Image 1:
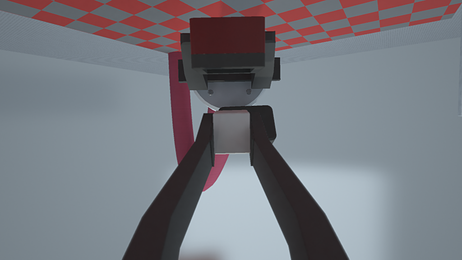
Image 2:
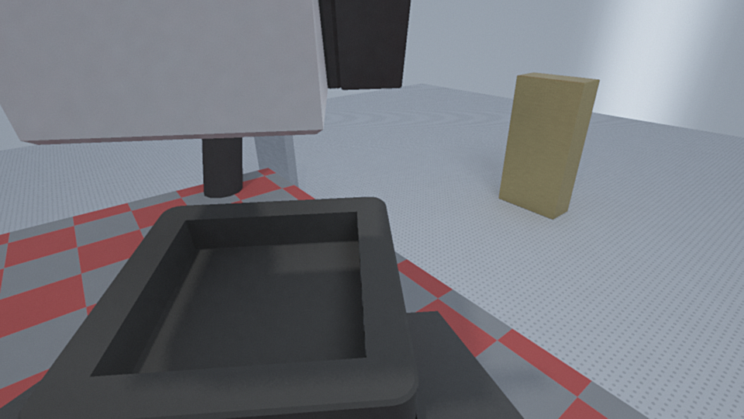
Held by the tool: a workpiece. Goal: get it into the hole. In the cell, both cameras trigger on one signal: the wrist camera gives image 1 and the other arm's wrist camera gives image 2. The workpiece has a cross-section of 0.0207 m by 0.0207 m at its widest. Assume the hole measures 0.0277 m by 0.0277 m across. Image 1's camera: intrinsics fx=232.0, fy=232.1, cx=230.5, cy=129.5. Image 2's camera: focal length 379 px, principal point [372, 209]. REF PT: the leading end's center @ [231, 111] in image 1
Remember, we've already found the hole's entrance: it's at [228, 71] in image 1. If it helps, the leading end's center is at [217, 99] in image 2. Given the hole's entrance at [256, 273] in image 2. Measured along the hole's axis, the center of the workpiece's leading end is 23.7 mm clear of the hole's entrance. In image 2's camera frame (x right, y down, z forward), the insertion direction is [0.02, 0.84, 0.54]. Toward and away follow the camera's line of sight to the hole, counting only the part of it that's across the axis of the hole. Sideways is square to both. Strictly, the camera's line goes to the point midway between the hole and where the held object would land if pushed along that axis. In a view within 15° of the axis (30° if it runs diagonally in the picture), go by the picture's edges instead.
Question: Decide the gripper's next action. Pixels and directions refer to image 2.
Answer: It's lined up and straight, so slide it straight in.
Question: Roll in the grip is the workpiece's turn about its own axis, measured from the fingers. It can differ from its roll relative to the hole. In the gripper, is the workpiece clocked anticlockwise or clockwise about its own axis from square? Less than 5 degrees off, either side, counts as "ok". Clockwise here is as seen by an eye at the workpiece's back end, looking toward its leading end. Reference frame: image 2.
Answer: ok
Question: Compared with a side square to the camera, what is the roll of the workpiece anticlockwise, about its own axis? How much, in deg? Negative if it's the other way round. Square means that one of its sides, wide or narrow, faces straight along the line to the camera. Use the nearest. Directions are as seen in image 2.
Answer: -19
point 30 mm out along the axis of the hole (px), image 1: [229, 122]
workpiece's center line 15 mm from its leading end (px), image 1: [231, 135]
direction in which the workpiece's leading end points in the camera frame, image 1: [-0.02, -0.99, -0.16]
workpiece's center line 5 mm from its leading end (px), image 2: [203, 41]
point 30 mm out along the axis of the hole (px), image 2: [194, 21]
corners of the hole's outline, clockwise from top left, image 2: [185, 220], [357, 211], [366, 357], [89, 376]
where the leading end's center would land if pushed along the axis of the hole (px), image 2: [261, 284]
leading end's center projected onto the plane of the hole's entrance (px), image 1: [230, 71]
